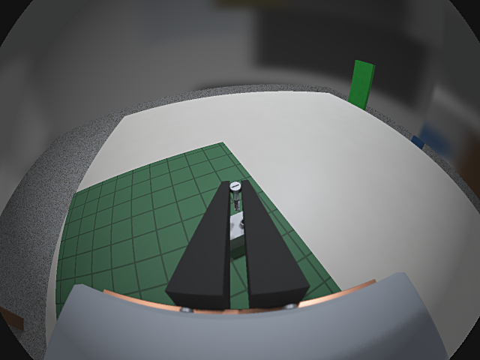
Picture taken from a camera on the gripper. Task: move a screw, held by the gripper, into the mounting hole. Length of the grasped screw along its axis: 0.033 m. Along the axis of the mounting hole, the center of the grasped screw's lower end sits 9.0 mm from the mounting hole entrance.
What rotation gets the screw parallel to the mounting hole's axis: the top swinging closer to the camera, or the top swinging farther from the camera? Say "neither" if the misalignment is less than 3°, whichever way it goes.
Farther
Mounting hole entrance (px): (244, 221)

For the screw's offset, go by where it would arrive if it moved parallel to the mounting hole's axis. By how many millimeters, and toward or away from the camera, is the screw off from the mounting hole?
8.9 mm away from the camera.
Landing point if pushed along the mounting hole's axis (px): (237, 214)

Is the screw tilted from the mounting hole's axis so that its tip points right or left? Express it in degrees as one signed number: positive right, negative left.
0
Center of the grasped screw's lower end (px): (236, 208)
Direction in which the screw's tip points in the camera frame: [0.01, 0.66, 0.75]
